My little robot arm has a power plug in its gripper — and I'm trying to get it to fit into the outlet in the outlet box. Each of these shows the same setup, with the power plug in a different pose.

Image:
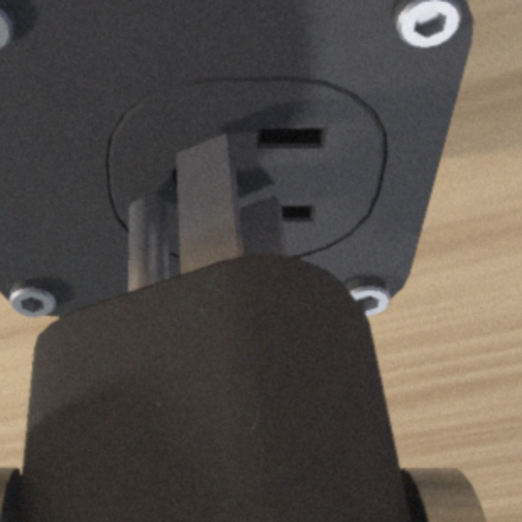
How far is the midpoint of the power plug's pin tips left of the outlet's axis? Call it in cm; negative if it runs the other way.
0.65
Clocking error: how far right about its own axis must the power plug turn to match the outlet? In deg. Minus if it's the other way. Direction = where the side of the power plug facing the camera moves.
29.4
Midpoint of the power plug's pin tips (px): [191, 190]
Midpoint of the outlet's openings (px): [244, 178]
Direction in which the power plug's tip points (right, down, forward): [0.00, -0.72, 0.69]

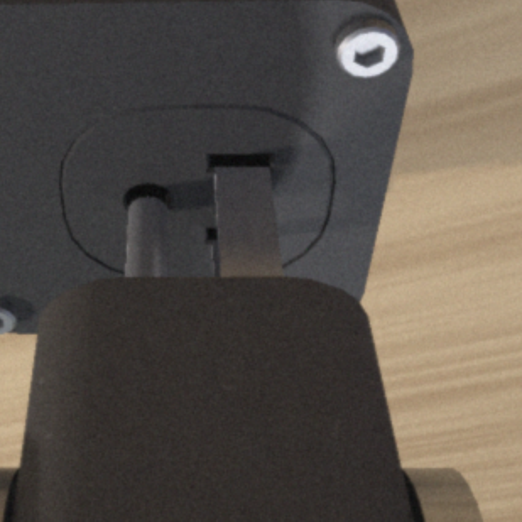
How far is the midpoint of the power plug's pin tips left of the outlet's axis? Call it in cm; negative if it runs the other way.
0.00
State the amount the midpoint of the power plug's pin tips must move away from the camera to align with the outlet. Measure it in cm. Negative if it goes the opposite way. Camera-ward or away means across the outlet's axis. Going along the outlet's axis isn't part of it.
0.00
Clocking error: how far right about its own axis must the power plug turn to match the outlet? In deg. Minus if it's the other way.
0.0
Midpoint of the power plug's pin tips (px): [196, 207]
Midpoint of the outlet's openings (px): [196, 201]
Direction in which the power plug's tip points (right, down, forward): [0.02, -0.65, 0.76]

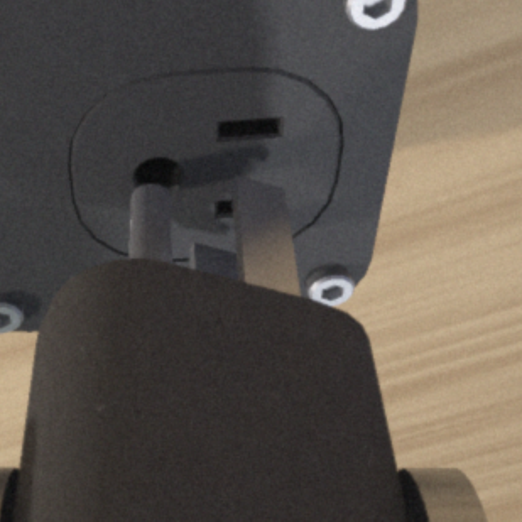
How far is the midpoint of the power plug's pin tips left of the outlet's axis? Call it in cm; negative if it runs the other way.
0.20
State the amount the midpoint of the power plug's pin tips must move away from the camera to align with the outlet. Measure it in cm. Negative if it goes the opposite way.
-0.28
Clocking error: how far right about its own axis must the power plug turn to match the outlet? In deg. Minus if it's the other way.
-22.0
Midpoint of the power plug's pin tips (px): [196, 207]
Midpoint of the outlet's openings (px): [206, 173]
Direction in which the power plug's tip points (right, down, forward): [0.02, -0.65, 0.76]

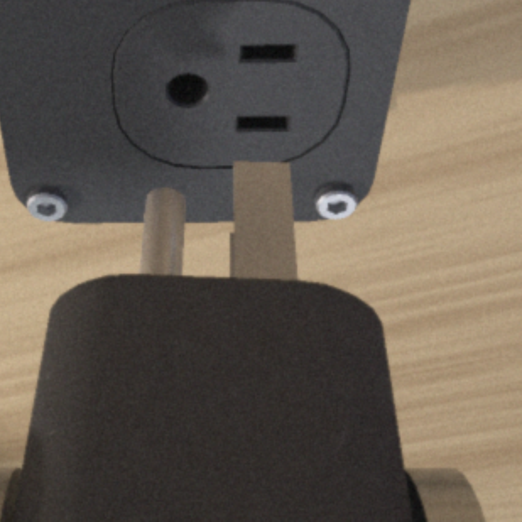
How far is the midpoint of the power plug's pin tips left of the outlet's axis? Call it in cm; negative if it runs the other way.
0.30
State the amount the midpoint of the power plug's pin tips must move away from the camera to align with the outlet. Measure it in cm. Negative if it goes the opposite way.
0.17
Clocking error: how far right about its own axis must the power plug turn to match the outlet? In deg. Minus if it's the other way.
0.0
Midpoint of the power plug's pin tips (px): [215, 199]
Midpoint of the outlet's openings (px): [229, 90]
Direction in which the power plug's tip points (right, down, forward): [0.07, -0.68, 0.73]

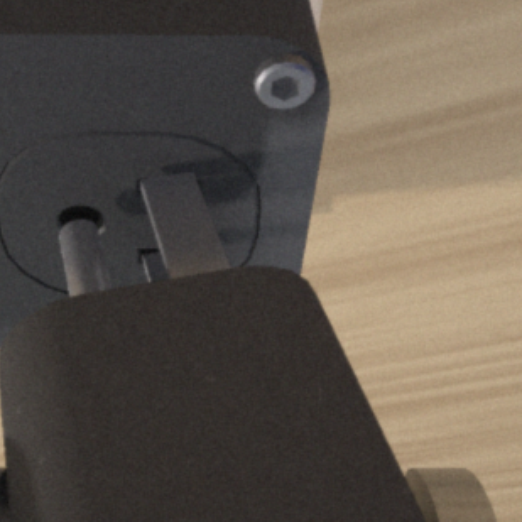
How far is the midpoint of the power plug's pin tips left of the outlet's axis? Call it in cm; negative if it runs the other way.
0.02
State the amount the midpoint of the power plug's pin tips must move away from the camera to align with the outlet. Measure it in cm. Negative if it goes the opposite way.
0.24
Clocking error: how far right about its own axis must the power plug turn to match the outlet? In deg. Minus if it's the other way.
0.3
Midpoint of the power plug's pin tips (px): [125, 223]
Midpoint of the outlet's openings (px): [127, 223]
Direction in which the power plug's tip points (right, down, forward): [-0.21, -0.59, 0.78]

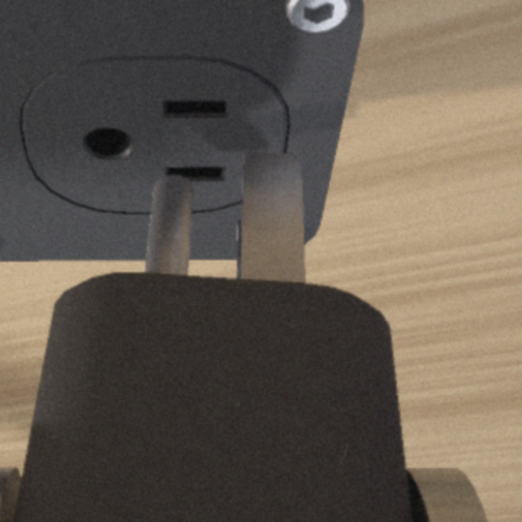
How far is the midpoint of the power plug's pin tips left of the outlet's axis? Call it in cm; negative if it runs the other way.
-0.83
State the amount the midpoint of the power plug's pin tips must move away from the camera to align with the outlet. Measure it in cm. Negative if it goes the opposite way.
0.08
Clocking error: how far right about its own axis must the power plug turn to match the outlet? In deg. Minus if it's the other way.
0.0
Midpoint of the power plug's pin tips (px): [223, 187]
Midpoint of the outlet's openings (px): [154, 143]
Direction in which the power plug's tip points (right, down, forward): [0.09, -0.73, 0.68]

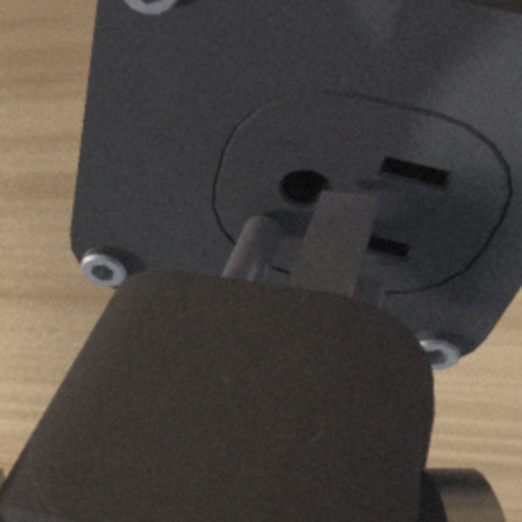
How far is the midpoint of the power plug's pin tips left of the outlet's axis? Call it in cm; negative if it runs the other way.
0.47
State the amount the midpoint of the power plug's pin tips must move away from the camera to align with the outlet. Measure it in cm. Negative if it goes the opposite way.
-0.36
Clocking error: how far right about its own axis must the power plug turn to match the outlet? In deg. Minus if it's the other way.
21.5
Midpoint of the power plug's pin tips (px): [312, 233]
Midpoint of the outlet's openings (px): [354, 201]
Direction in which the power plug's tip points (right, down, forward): [0.39, -0.56, 0.73]

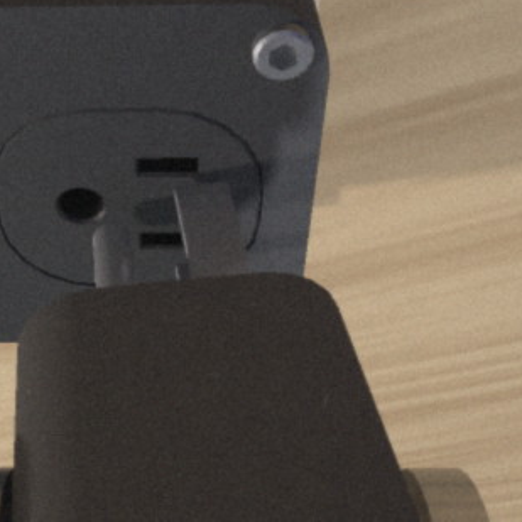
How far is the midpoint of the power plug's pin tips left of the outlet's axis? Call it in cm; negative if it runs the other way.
-0.40
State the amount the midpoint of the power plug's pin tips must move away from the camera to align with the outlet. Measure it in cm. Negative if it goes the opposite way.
-0.22
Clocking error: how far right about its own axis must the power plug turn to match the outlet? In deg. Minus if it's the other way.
0.0
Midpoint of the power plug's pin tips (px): [159, 230]
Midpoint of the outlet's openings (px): [128, 205]
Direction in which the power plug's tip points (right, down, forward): [-0.10, -0.56, 0.82]
